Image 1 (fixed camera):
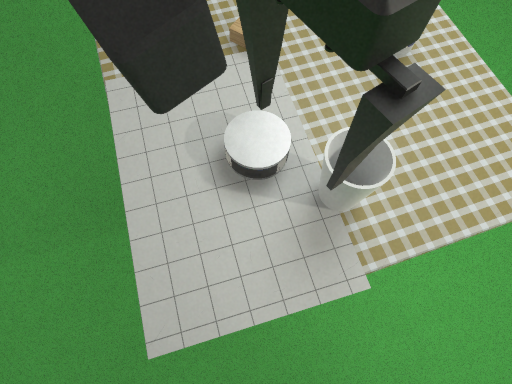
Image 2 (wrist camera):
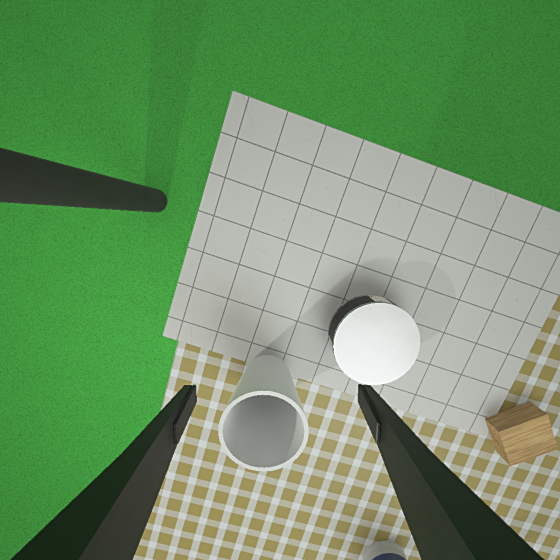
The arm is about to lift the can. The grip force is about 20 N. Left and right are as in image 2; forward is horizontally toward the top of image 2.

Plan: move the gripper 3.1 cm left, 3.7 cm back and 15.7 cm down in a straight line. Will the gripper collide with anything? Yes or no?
No
